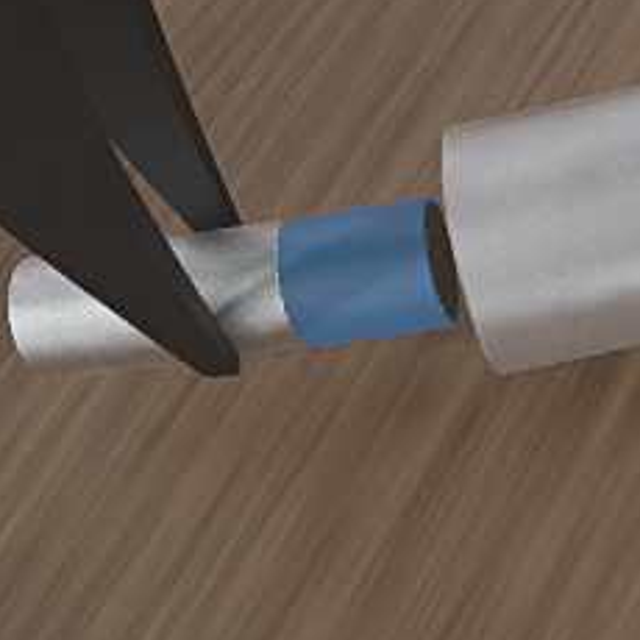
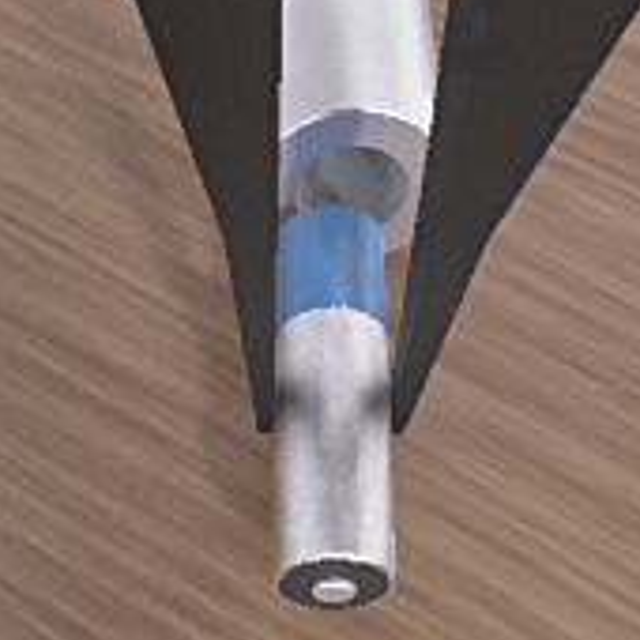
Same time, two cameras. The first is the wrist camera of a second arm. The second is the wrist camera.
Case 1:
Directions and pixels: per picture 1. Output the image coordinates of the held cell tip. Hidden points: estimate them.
[443, 259]
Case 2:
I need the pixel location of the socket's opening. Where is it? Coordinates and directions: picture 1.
[472, 251]
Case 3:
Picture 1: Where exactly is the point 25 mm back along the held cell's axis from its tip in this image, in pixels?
[275, 286]
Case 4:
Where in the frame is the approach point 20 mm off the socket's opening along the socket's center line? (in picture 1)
[329, 279]
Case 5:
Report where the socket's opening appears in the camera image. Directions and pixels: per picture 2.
[351, 192]
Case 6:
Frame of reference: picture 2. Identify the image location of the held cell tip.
[329, 243]
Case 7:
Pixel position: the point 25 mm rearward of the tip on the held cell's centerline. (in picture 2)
[331, 363]
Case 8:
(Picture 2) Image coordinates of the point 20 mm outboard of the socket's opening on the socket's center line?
[358, 286]
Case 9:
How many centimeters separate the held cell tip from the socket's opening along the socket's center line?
0.53 cm
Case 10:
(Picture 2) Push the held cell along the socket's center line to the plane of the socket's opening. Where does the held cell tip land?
[327, 220]
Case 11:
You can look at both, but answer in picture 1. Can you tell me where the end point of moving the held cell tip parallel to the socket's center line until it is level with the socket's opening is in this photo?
[480, 252]
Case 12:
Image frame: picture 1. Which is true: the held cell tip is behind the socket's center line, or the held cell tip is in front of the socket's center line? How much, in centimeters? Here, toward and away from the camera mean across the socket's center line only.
0.71 cm behind
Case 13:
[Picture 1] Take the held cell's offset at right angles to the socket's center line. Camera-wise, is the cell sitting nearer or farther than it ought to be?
farther
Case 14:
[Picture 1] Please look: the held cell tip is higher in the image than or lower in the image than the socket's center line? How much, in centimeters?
0.04 cm lower
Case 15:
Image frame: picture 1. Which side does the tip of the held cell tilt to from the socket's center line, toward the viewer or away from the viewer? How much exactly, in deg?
1 deg toward
